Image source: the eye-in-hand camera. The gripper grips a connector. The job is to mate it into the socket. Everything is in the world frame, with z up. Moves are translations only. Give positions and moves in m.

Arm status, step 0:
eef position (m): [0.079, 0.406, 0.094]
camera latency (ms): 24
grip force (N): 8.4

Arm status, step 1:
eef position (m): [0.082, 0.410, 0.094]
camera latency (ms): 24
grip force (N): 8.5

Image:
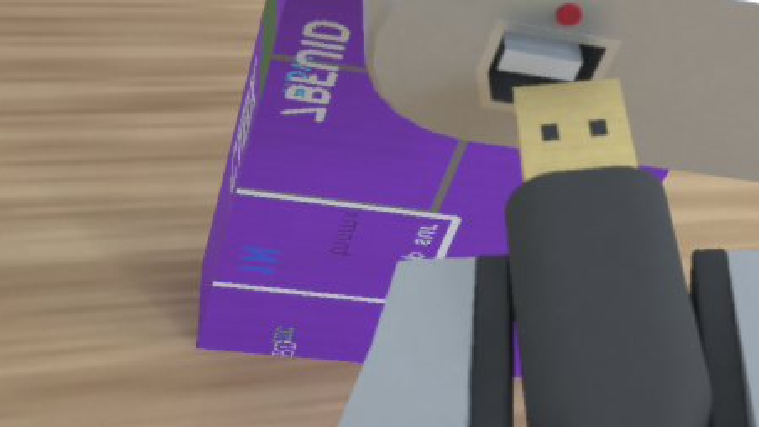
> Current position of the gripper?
[0.082, 0.410, 0.094]
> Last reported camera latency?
24 ms
